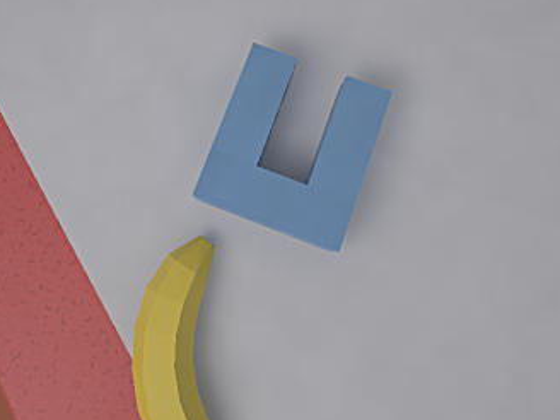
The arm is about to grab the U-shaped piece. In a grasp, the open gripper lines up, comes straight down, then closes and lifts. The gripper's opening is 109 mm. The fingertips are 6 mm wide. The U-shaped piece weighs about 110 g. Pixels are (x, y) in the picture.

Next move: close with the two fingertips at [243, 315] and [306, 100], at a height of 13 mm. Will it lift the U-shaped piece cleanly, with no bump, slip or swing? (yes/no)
yes
